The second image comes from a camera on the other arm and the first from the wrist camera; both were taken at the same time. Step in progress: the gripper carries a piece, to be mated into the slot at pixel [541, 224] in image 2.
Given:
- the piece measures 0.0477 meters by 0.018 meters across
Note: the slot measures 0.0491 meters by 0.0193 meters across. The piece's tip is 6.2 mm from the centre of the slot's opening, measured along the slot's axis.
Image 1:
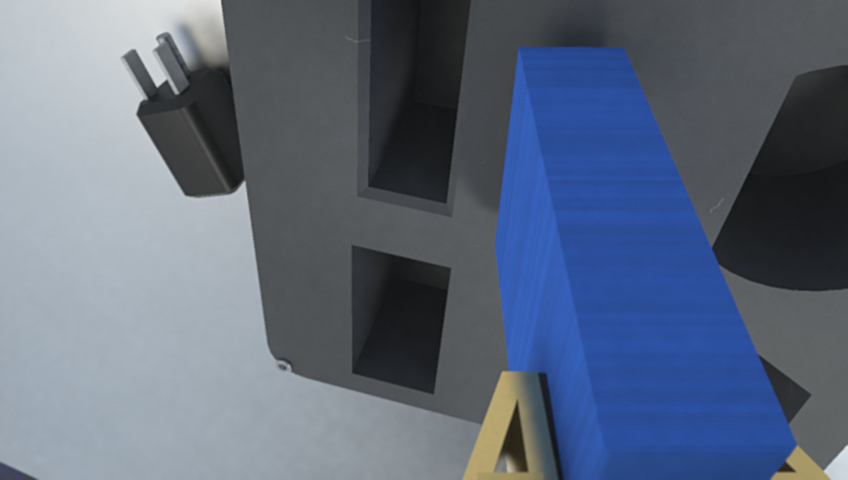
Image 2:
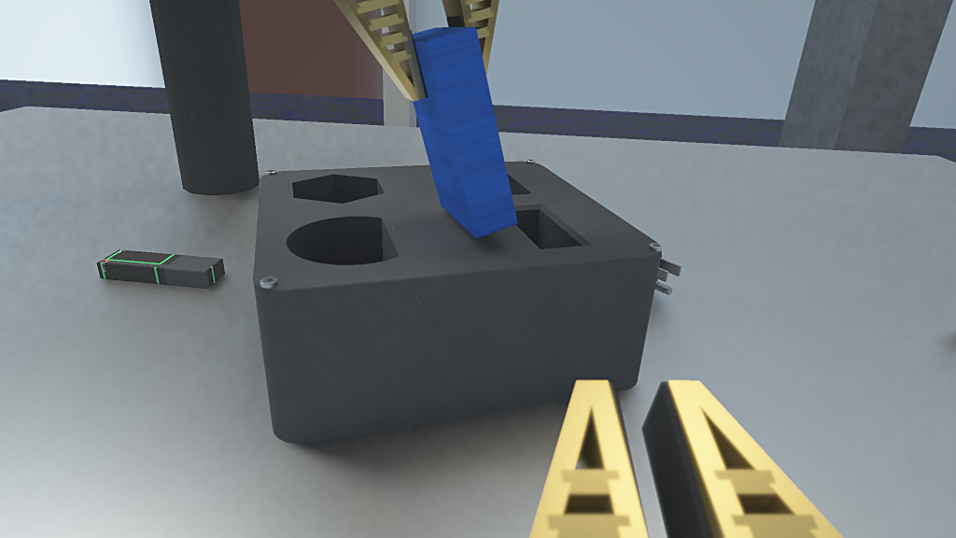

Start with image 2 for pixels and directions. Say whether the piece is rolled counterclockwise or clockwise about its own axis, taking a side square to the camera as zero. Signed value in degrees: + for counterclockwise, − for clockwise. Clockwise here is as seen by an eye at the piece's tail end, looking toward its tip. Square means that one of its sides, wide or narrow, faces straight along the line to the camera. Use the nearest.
15.5
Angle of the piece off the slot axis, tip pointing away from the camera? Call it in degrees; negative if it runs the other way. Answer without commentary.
3.1
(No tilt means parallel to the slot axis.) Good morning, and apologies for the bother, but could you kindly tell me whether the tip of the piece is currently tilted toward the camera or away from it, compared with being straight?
Away
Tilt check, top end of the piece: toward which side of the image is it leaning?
Left
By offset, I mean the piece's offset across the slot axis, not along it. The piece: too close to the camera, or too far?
Too close
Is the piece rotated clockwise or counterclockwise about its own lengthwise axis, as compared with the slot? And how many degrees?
counterclockwise, 3.1°
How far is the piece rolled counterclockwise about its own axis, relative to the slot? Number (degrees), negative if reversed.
3.1
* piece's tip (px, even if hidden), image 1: (550, 156)
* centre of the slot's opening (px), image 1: (410, 108)
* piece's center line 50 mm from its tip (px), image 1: (599, 371)
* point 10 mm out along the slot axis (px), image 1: (397, 133)
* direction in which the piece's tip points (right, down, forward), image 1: [-0.01, -0.70, 0.71]
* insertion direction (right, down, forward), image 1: [0.25, -0.64, 0.73]
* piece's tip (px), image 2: (476, 215)
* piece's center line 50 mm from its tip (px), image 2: (448, 99)
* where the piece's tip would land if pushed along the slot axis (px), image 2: (476, 228)
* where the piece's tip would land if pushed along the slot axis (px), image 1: (554, 139)
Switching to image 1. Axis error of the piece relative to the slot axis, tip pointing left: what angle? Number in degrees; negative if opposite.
15.3
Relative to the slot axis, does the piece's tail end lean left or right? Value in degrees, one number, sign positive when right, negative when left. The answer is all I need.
15.3
